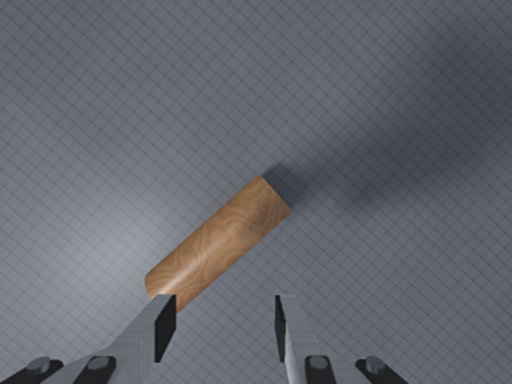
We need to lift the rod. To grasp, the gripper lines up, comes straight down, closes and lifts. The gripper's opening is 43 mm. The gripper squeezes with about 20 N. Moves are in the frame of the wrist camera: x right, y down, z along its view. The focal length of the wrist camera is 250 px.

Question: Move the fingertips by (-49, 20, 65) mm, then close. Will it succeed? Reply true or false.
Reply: false

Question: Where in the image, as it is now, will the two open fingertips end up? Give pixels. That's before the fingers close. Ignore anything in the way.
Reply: (136, 296) and (198, 296)

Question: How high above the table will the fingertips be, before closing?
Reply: 36 mm

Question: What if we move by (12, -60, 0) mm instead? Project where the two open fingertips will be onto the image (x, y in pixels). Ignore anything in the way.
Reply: (203, 174) and (301, 176)

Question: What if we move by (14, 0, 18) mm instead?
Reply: (216, 293) and (299, 294)

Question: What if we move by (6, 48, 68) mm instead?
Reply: (216, 332) and (276, 332)

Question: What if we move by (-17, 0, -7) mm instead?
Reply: (130, 319) and (235, 319)
